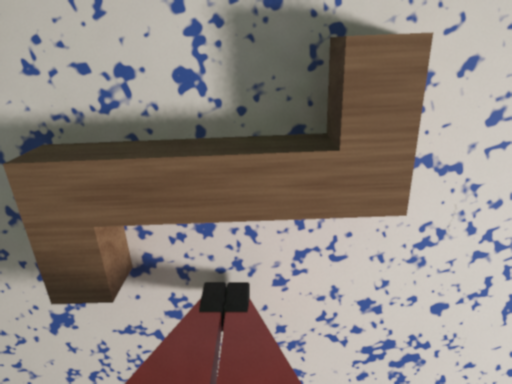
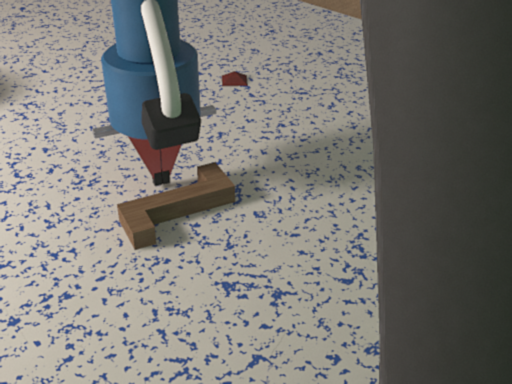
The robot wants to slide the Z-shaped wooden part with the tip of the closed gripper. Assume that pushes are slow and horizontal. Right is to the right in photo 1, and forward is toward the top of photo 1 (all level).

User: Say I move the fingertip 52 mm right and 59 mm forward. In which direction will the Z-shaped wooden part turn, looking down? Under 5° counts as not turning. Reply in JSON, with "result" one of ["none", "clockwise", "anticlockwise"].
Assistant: {"result": "anticlockwise"}
